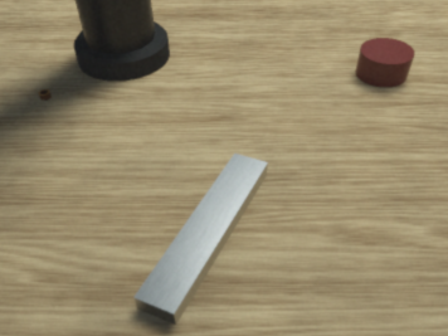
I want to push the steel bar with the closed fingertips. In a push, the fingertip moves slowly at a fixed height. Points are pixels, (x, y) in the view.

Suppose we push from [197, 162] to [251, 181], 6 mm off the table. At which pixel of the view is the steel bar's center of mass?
[209, 228]

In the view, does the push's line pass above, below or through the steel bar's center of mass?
Above it

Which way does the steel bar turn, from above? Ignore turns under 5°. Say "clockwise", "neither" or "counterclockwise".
clockwise
